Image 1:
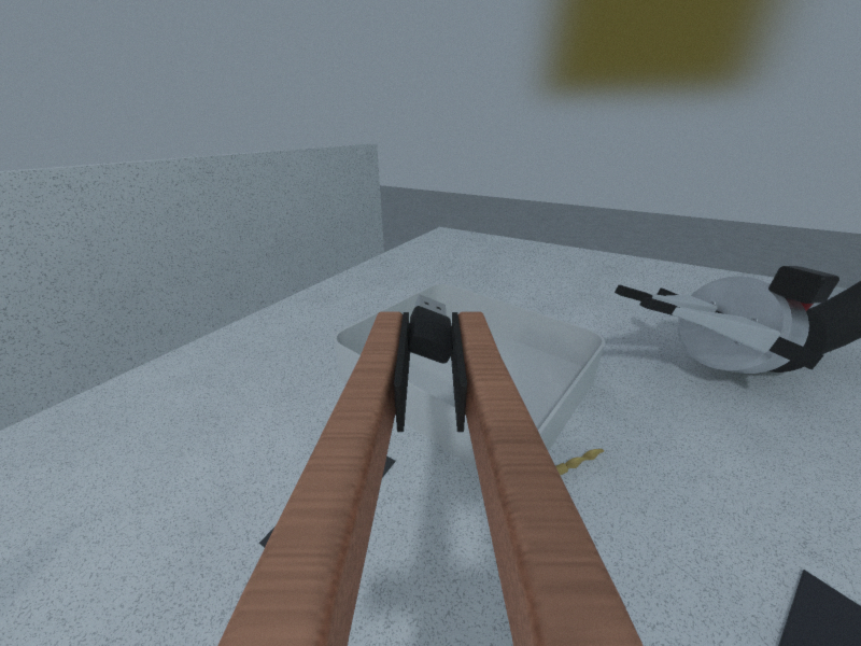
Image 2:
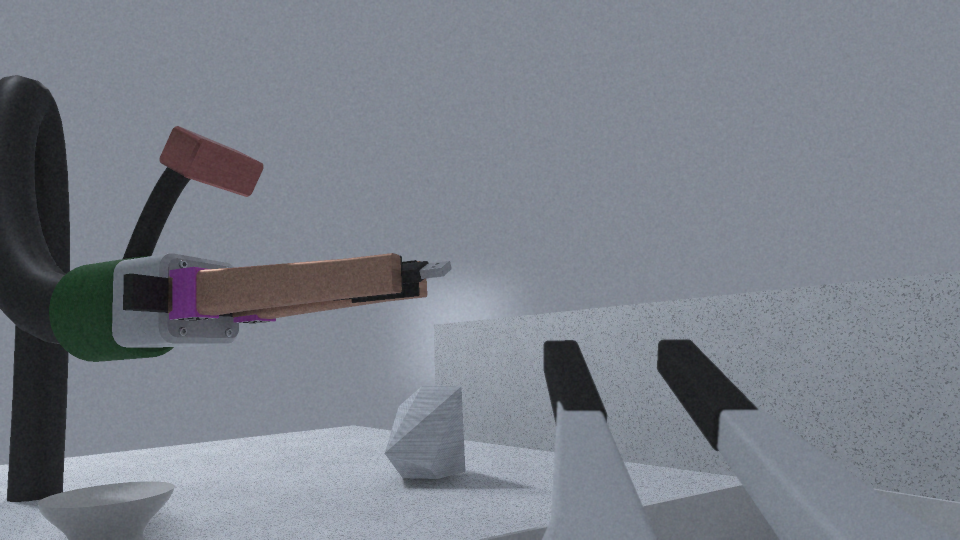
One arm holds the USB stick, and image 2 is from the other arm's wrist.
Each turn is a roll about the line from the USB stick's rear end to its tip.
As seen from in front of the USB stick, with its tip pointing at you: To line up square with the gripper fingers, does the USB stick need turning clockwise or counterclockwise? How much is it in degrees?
24° clockwise
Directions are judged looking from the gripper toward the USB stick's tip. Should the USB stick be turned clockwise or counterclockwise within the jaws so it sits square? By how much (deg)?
24° counterclockwise
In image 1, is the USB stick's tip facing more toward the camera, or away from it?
Away
